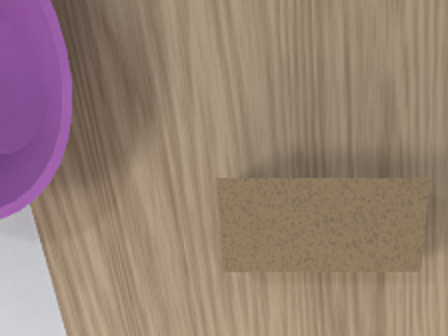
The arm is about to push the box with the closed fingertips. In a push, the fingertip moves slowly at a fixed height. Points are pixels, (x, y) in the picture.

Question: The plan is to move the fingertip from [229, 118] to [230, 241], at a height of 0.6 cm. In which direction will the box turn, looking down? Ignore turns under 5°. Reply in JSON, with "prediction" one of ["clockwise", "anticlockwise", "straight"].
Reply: {"prediction": "anticlockwise"}
